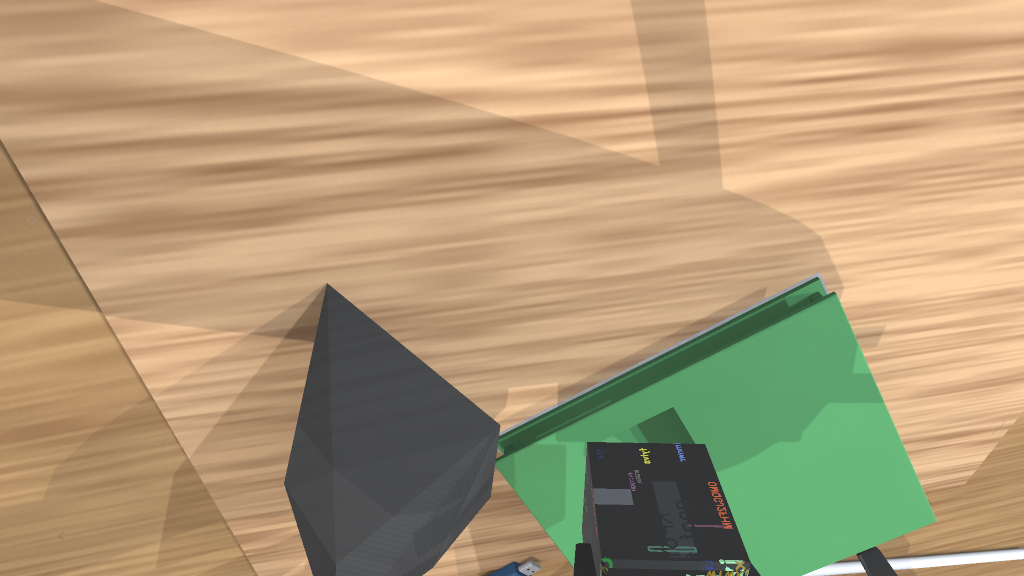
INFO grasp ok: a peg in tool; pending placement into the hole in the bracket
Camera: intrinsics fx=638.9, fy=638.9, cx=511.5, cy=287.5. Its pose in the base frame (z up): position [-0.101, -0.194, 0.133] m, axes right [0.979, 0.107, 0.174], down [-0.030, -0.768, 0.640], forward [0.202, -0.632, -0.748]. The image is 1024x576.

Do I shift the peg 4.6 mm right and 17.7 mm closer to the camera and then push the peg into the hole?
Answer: No. That move goes the wrong way. Twist the peg 31° counterclockwise, as seen from its back end. Shift the peg 4.6 mm right and 17.7 mm farther from the camera. Then guide it straight in.
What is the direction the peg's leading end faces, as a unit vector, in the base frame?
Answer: [0.22, -0.25, -0.94]
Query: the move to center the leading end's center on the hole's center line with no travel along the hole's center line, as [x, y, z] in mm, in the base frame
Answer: [10.3, -13.8, 6.1]
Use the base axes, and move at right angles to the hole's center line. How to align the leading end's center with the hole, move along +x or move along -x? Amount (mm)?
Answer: +x, 10.3 mm
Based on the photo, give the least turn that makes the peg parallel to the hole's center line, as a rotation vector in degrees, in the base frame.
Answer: [-1, 1, -1]
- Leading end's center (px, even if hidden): [640, 485]
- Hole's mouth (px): [650, 463]
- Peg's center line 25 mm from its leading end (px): [656, 558]
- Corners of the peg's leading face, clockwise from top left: [591, 442], [698, 444], [686, 525], [585, 523]
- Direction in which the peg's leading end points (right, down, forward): [0.03, -0.42, 0.91]
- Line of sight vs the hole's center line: 40°
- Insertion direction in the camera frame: [0.00, -0.40, 0.92]
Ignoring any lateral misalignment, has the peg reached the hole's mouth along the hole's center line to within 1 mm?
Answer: No
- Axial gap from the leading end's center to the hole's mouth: 28.6 mm
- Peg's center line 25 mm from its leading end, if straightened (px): [659, 556]
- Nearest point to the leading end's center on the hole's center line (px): [670, 528]
